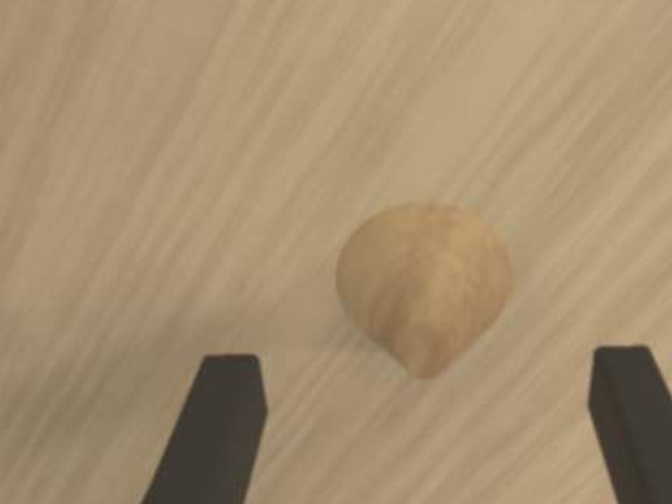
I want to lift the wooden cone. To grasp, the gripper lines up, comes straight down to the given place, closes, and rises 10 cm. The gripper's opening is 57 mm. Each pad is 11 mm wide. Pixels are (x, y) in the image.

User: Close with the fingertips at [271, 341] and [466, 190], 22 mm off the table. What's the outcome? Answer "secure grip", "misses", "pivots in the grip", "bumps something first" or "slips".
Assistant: misses
